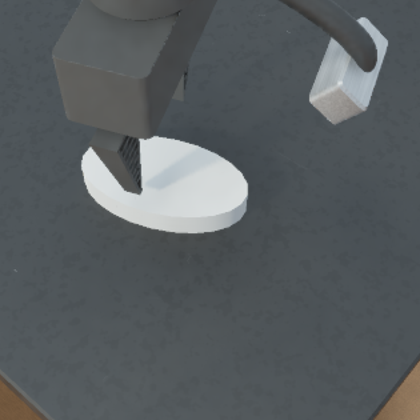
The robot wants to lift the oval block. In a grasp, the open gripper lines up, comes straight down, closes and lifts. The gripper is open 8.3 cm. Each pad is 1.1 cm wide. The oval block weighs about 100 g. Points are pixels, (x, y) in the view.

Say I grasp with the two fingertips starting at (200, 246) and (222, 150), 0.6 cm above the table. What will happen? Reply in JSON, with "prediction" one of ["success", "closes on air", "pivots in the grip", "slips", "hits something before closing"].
{"prediction": "success"}
